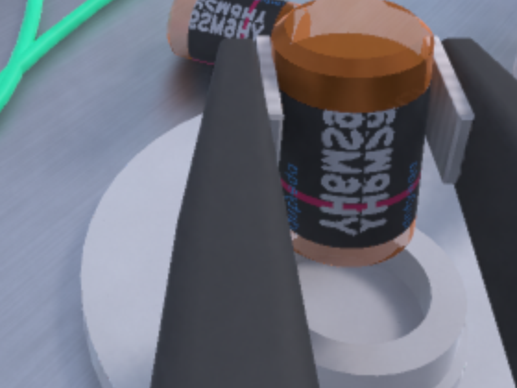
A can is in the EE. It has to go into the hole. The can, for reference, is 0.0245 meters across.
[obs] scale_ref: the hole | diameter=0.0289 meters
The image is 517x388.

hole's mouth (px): (351, 281)
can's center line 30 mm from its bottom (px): (349, 80)
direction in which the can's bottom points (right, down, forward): [0.06, 0.86, 0.50]
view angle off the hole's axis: 44.0°
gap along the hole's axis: 14.5 mm
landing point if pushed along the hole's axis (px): (333, 283)
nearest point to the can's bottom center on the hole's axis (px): (360, 223)
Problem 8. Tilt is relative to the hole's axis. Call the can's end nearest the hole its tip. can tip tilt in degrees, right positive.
3.9
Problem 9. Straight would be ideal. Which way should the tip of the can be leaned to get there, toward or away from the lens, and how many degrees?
Away from the lens, 1.7°
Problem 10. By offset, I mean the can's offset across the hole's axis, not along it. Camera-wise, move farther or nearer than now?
Farther
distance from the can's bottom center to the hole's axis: 3.5 mm
